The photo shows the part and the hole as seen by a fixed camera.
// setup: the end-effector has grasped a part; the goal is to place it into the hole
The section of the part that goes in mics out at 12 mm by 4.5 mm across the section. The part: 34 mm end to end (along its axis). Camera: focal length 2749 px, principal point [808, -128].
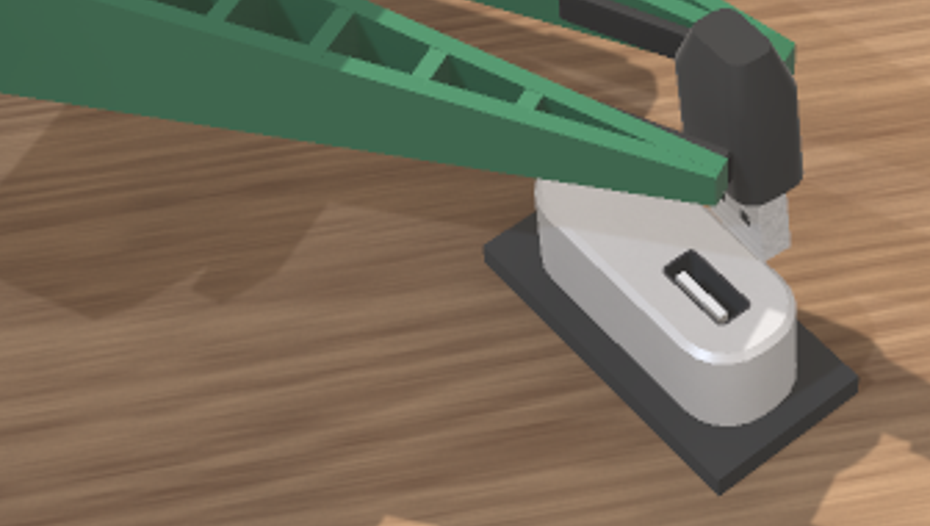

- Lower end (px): [750, 228]
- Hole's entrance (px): [706, 287]
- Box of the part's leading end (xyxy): [709, 194, 791, 263]
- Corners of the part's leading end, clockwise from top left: [709, 210], [737, 194], [791, 247], [763, 263]
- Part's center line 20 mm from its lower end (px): [739, 117]
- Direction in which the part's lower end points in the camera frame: [0.05, 0.77, 0.63]
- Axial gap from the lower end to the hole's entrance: 30.0 mm
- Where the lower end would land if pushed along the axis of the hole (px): [753, 366]
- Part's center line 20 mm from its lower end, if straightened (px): [747, 127]

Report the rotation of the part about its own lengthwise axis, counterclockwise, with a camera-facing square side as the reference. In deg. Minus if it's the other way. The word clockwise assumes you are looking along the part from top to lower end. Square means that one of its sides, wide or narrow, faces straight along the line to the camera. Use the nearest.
31.9

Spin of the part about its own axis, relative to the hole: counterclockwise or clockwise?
Clockwise

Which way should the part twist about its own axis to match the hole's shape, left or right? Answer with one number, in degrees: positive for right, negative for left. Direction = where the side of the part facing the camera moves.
4.5

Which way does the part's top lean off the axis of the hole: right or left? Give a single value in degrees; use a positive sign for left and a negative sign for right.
2.7

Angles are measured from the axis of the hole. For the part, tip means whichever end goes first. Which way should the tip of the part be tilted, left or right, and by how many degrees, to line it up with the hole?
Left, 2.7 degrees

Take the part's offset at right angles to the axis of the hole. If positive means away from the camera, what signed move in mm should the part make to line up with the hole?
+13.6 mm

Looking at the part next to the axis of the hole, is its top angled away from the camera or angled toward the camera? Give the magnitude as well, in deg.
5.2 degrees away

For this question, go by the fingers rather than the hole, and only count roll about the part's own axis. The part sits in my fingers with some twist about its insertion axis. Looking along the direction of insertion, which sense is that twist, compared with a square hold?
Clockwise
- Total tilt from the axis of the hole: 5.8 degrees
